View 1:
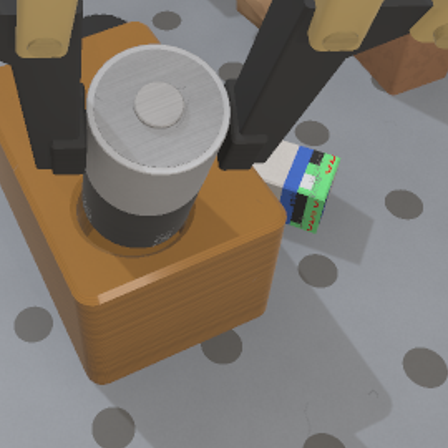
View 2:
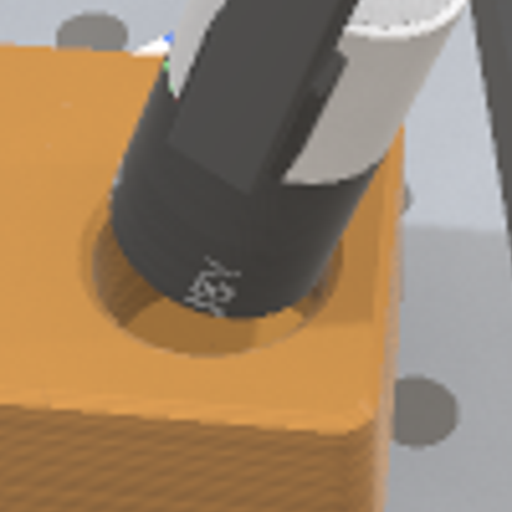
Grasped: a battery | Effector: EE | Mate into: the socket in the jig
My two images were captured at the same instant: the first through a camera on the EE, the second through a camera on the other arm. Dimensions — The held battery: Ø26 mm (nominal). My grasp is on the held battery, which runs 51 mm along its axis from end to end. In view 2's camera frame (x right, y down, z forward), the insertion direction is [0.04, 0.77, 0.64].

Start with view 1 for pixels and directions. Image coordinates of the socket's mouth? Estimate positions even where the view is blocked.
[132, 203]
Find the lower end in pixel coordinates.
[136, 195]
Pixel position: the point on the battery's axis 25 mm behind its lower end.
[145, 157]
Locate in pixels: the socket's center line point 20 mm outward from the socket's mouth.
[129, 151]
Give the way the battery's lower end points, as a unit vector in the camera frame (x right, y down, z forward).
[-0.02, 0.38, 0.93]
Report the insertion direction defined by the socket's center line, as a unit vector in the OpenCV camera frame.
[0.08, 0.64, 0.77]
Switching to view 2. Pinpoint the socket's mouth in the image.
[210, 251]
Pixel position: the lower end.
[218, 224]
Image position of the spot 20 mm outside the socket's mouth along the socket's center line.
[204, 131]
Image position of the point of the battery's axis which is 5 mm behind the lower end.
[230, 198]
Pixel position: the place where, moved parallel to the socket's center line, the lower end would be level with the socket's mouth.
[219, 247]
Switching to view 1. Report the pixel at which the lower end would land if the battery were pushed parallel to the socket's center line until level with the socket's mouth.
[136, 205]
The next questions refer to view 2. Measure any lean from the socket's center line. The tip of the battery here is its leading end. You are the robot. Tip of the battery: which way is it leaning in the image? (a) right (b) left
b
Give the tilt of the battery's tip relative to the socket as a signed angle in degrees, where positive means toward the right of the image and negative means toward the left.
-18°
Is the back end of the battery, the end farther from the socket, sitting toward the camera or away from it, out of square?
Toward the camera
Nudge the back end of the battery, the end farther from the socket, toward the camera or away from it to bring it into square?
Away from it
